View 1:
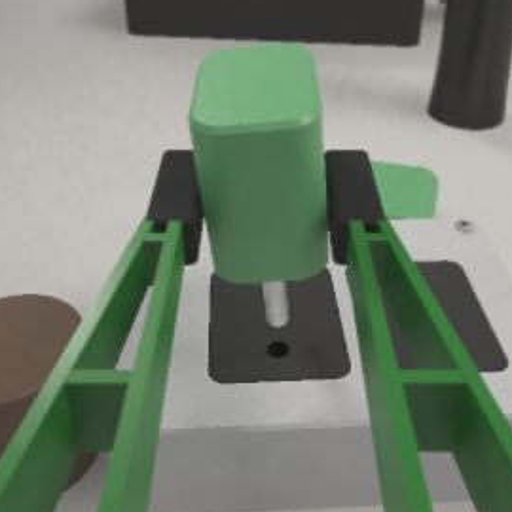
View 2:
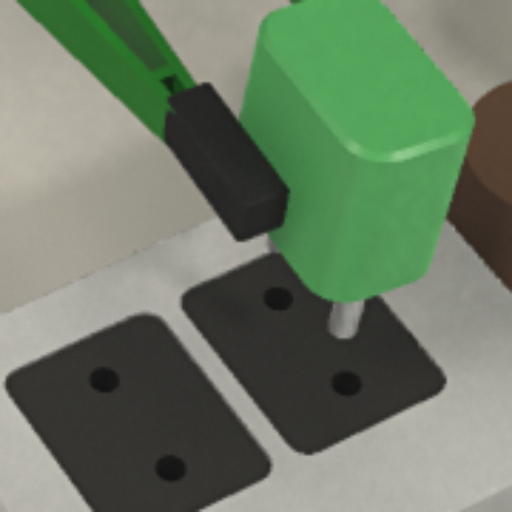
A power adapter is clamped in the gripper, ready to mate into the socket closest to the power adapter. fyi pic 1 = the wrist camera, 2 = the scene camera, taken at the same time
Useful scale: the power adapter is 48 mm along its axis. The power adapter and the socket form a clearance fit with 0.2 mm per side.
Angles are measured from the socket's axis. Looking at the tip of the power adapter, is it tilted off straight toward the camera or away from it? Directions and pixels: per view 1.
Away

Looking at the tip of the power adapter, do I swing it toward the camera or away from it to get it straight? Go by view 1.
Toward

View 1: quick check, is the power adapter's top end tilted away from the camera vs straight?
no

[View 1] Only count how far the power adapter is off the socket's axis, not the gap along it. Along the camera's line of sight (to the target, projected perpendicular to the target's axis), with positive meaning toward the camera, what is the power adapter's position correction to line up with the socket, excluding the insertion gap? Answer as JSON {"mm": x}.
{"mm": -2.7}

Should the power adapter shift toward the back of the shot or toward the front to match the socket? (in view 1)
Toward the back

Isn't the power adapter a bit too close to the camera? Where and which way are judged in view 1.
Yes

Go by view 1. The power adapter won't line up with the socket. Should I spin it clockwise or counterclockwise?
Spin it 3° counterclockwise.

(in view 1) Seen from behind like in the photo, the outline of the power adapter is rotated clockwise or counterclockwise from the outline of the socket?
clockwise

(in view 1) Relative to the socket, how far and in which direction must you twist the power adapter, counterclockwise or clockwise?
Twist it 3° counterclockwise.

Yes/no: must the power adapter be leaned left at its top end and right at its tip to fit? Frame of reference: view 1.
no
